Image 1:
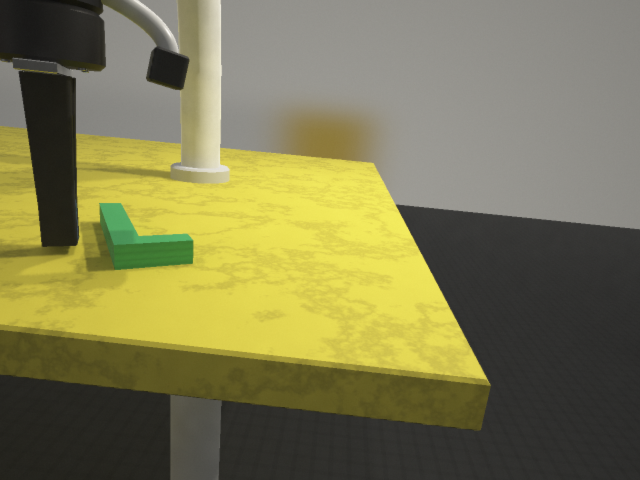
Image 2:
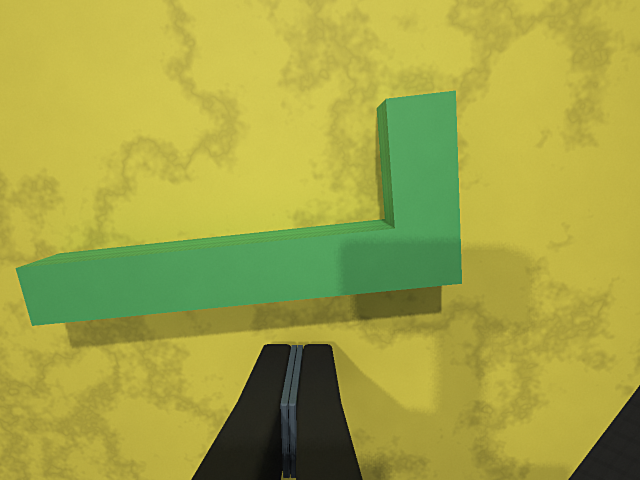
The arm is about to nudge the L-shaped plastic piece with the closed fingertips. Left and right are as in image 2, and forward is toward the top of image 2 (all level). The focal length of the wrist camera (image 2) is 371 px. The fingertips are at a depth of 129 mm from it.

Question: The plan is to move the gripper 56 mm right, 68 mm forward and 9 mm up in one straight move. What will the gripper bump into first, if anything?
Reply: The L-shaped plastic piece
